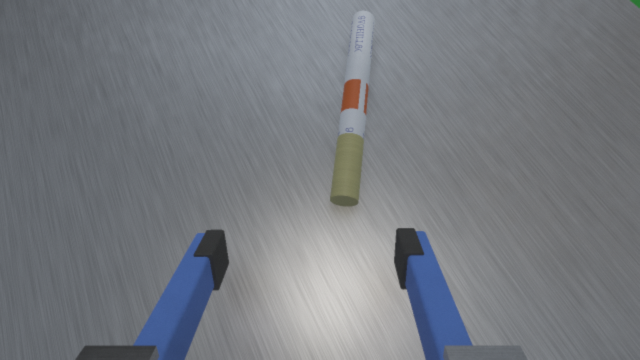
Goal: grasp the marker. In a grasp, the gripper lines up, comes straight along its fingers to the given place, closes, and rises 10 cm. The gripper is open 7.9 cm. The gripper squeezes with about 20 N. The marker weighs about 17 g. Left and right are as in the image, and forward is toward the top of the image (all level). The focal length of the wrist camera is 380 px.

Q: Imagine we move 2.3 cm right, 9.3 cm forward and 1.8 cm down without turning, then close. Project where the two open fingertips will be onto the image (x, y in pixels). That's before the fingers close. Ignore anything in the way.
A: (286, 106) and (415, 104)

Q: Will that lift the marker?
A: Yes.
